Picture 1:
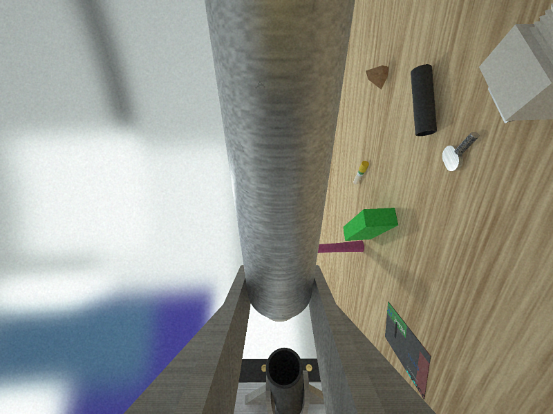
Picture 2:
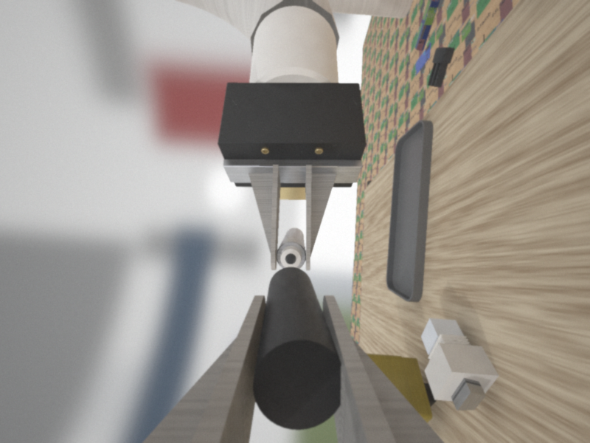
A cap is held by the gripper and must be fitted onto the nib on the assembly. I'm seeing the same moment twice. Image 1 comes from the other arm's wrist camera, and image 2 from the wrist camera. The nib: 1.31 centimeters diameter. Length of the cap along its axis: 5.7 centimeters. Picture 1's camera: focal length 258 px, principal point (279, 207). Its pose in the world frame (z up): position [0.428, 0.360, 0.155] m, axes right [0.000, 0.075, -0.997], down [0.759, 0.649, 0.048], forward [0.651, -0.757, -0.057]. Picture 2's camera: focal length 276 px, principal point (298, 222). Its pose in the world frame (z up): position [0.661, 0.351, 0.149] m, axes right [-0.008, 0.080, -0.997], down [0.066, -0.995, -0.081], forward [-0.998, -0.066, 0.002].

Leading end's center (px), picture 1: (284, 366)
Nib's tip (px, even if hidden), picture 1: (279, 311)
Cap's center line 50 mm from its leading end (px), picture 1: (288, 398)
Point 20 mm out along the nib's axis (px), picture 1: (279, 338)
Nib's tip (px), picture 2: (290, 260)
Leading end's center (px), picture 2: (290, 288)
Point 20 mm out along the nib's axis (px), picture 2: (288, 268)
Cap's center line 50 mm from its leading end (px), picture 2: (297, 362)
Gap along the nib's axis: 50.6 mm
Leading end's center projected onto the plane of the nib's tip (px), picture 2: (293, 261)
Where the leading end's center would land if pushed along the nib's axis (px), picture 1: (285, 310)

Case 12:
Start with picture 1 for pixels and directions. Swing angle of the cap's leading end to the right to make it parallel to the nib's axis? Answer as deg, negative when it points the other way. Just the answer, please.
4

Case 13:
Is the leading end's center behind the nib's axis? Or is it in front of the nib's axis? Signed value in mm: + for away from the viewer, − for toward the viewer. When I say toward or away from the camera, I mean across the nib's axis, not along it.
0.4

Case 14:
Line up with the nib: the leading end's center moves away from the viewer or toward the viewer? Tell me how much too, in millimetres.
Toward, 0.4 mm
